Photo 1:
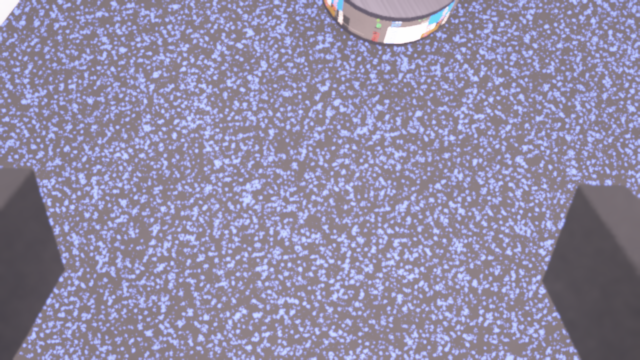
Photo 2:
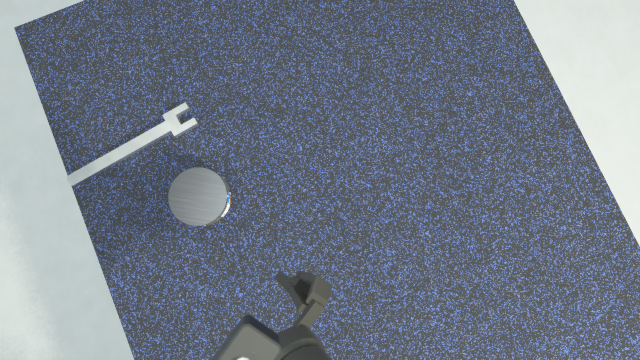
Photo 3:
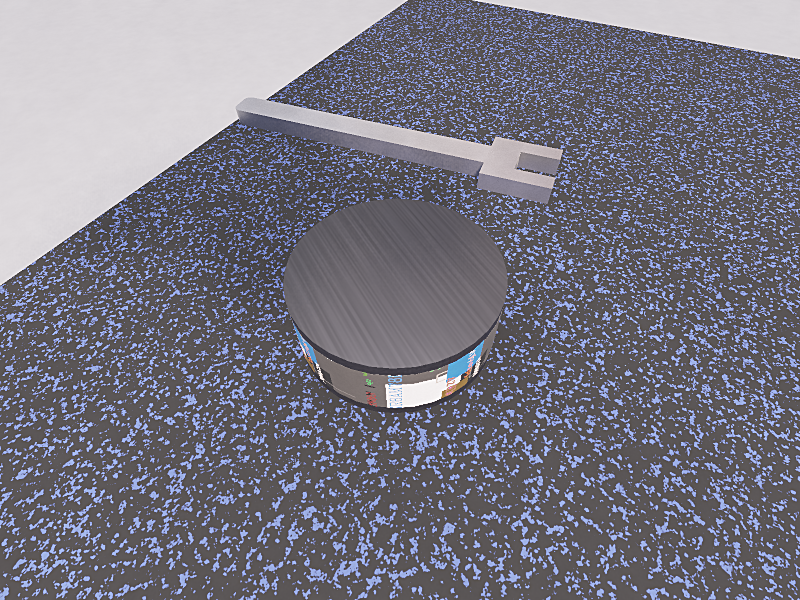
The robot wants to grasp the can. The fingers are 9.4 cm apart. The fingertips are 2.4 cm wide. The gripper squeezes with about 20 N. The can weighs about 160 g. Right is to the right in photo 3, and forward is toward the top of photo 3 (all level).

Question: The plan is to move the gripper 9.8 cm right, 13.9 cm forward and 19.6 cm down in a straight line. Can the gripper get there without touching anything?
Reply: No
